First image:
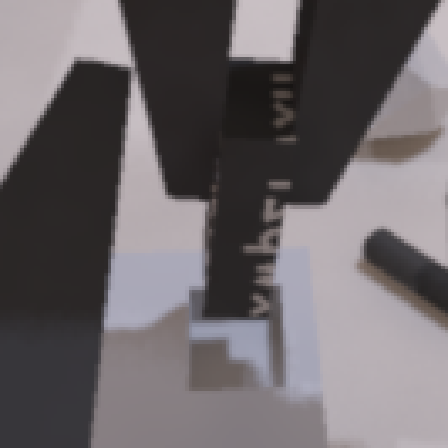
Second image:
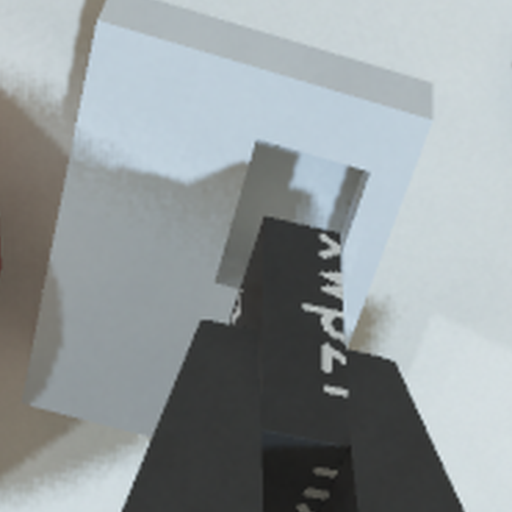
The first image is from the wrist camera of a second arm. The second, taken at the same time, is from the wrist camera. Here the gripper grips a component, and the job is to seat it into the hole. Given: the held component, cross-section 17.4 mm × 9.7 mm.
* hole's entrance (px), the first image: (236, 335)
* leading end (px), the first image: (234, 276)
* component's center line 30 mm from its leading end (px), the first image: (253, 132)
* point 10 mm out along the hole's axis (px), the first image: (234, 290)
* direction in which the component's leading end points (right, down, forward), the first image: [-0.13, 0.74, 0.66]
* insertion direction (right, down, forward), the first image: [-0.02, 0.79, 0.61]
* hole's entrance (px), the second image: (289, 229)
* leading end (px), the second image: (283, 276)
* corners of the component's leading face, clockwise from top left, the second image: (264, 214), (340, 232), (300, 333), (229, 318)
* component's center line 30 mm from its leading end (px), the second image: (282, 448)
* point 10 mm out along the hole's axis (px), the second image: (283, 269)
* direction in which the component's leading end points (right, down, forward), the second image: [-0.01, -0.70, 0.72]
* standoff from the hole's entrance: 12 mm
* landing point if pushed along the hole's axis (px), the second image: (290, 226)
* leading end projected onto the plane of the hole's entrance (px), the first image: (236, 333)
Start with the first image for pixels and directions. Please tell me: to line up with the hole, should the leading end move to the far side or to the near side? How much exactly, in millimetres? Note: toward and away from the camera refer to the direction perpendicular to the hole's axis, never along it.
0 mm
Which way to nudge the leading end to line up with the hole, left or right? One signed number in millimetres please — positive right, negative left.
0
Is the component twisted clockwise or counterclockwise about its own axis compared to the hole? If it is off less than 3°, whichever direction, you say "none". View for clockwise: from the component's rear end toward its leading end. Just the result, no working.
none
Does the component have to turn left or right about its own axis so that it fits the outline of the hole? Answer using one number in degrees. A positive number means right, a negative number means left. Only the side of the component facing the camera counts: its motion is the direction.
1
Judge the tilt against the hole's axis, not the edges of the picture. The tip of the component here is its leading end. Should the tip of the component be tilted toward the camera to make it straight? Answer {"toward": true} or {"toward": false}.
{"toward": true}
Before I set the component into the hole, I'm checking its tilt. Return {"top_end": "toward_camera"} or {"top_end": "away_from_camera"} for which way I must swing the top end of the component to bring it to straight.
{"top_end": "away_from_camera"}
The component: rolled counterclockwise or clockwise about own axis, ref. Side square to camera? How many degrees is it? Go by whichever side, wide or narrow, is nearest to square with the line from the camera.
counterclockwise, 6°
